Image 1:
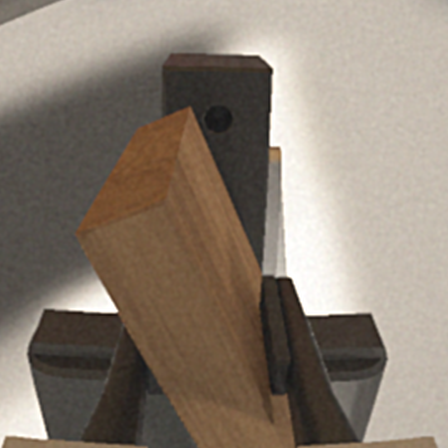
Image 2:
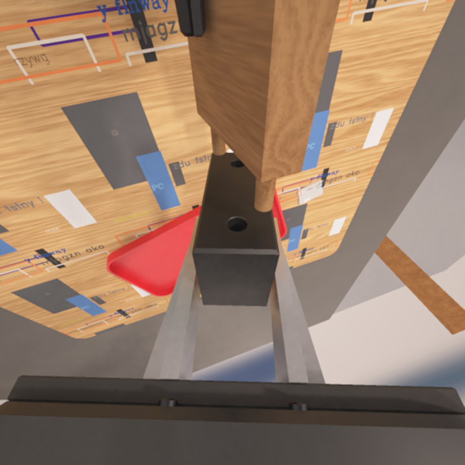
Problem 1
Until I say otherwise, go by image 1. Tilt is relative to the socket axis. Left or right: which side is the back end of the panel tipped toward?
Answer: Left
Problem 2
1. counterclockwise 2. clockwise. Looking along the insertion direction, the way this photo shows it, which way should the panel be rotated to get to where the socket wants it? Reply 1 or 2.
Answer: 2
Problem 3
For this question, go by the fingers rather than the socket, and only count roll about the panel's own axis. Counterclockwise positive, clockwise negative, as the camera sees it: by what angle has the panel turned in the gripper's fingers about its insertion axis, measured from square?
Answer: 24°
